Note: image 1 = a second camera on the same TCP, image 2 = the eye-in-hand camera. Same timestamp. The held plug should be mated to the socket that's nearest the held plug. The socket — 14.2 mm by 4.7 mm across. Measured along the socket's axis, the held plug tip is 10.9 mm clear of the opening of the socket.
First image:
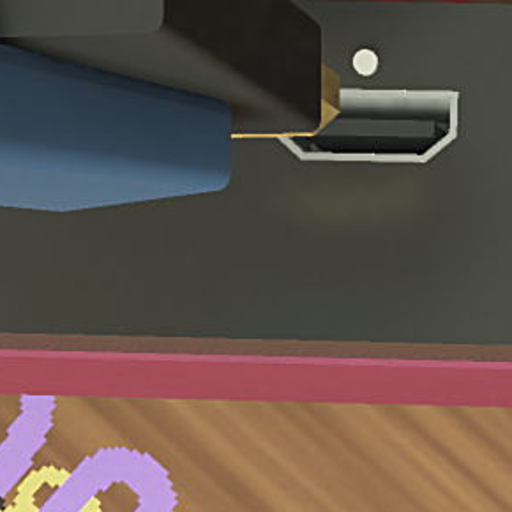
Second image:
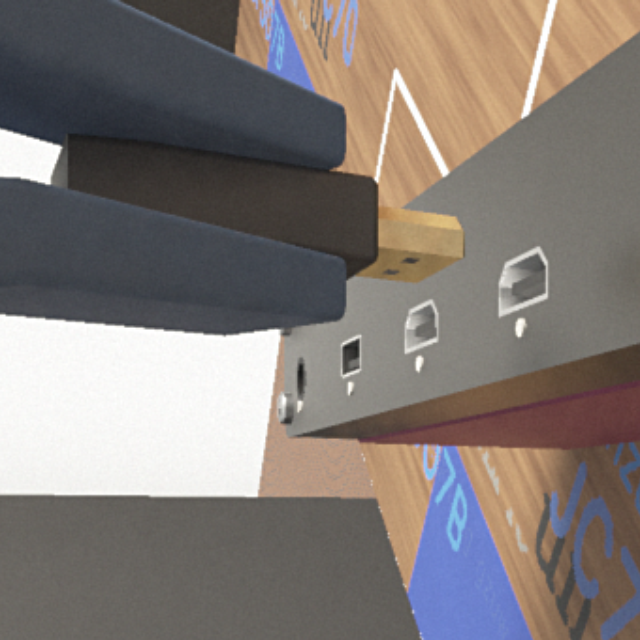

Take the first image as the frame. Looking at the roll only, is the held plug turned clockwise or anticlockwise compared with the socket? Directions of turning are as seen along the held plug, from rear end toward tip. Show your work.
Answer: Across its tip, its midline runs from (252, 137) to (252, 79)
Matched to the socket, that would run from (251, 137) to (252, 79)
So it's rolled about 2° anticlockwise
So: anticlockwise
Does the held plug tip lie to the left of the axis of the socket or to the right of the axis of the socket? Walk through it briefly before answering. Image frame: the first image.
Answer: Tip at (252, 108), socket at (364, 125)
Gap along the axis ≈ 10.9 mm
Pushed straight in, it lands at (295, 140)
Its miss has a component of 68.7 px to the left
Scale that way ≈ 11.98 px/mm
Offset = 68.7 / 11.98 = 5.7 mm
So: left
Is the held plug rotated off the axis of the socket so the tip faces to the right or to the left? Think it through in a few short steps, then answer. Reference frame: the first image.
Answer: Tip at (252, 108)
20 mm back along its center line: (139, 39)
If it were straight, that would be at (151, 34)
The difference has a component of 12.4 px to the left
At about 14.95 px/mm, that's 12.4 / 14.95 = 0.8 mm
Its rear end leans asin(0.8 / 20) = 2° that way, so its tip points to the right
So: right
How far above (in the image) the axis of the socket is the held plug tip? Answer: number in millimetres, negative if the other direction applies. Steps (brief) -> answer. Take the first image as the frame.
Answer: Tip at (252, 108), socket at (364, 125)
Gap along the axis ≈ 10.9 mm
Pushed straight in, it lands at (295, 140)
Its miss has a component of 14.6 px toward the bottom of the picture
Scale that way ≈ 12.06 px/mm
Offset = 14.6 / 12.06 = 1.2 mm
So: -1.2
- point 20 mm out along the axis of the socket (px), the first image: (289, 60)
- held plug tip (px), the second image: (441, 249)
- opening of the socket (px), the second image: (522, 281)
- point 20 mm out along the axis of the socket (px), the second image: (338, 263)
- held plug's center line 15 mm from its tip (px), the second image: (291, 229)
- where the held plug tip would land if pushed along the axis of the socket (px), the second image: (541, 260)
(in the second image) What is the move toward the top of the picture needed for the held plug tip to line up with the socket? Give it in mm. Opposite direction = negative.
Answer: -2.5
